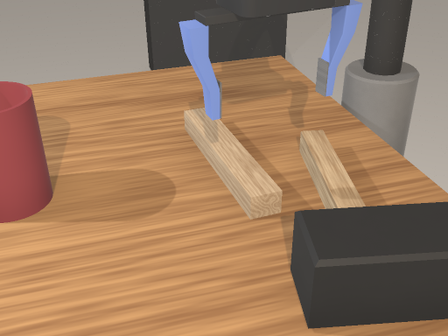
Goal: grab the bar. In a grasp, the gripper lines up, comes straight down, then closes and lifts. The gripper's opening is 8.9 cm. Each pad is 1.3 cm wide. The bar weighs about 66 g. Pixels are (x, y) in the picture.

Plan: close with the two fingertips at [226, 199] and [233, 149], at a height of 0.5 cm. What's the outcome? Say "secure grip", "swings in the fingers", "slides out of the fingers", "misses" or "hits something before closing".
hits something before closing
